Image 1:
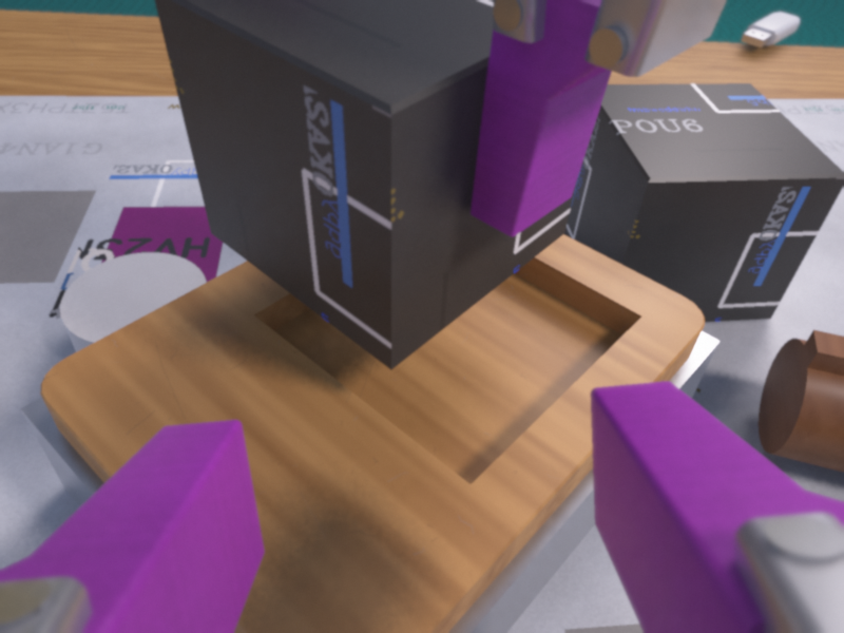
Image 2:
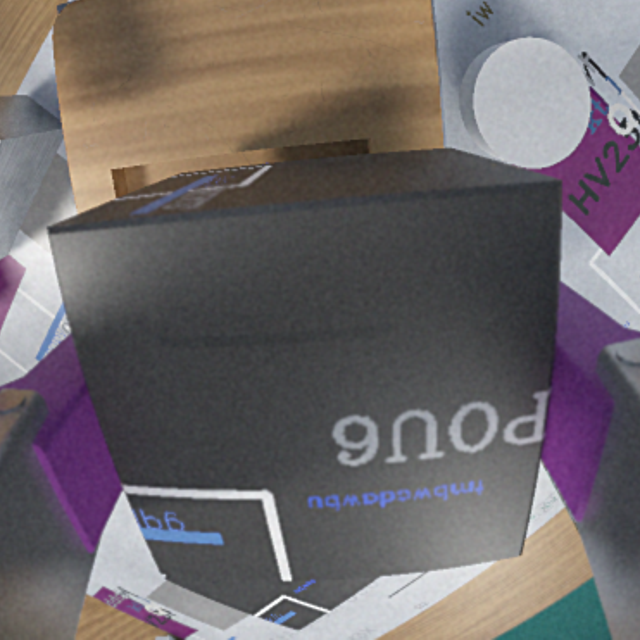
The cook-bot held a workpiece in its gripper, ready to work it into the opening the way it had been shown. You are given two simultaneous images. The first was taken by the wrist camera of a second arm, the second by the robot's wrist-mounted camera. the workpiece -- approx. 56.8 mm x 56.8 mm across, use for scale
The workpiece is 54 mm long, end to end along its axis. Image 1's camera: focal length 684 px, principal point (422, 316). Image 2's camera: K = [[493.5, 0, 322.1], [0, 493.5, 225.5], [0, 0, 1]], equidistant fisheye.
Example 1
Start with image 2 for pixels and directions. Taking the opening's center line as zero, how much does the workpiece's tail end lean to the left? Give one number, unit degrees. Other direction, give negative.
+2
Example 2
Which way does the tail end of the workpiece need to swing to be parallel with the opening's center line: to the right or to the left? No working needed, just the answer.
right
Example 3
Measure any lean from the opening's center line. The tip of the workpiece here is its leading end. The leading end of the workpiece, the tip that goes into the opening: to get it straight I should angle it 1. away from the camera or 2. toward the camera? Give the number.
2
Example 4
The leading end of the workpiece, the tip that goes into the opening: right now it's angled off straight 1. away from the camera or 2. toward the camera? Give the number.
1
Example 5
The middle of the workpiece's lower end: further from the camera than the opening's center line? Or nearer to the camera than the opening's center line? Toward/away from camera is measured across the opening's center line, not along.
nearer
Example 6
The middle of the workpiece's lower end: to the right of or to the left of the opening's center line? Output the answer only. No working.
right
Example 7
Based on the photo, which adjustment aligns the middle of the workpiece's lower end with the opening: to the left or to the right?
left
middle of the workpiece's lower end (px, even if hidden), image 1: (390, 236)
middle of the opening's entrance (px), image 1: (451, 315)
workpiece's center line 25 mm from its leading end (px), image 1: (389, 139)
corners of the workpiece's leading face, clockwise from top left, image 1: (216, 236), (389, 143), (559, 236), (391, 368)
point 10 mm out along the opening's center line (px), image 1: (455, 282)
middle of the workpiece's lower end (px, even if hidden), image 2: (326, 288)
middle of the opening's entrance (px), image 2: (252, 280)
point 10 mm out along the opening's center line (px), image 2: (246, 296)
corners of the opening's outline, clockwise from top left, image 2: (110, 169), (370, 138), (387, 377), (161, 391)
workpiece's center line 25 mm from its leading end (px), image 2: (324, 338)
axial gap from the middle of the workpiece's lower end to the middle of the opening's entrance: 13.6 mm
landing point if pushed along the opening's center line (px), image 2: (326, 267)
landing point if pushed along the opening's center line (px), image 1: (389, 281)
